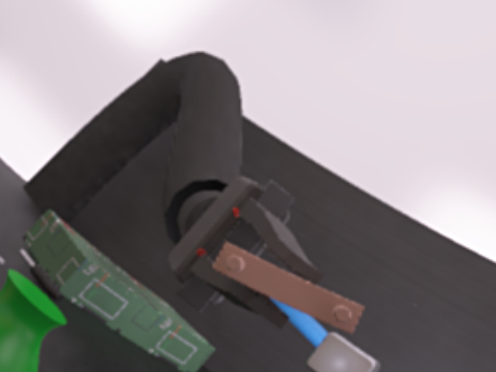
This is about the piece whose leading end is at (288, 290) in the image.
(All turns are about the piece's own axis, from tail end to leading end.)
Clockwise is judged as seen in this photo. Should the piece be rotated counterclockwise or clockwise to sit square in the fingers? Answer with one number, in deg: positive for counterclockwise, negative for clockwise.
-12.5
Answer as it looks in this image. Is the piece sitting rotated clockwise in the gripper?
No
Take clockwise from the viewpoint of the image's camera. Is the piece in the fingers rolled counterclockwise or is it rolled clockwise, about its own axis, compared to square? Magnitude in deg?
Counterclockwise, 12.5°
